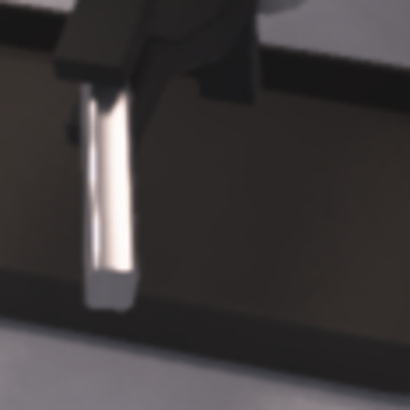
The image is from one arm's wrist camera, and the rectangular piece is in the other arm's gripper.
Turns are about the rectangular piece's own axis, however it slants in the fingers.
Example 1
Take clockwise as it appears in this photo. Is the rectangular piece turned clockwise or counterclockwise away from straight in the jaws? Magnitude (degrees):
clockwise, 13°
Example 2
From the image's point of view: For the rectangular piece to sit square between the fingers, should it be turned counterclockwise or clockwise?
counterclockwise
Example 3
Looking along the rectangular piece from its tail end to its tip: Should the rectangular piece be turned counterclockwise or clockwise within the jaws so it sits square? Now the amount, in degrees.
clockwise, 13°
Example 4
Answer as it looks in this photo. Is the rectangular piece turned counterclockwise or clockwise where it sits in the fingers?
clockwise
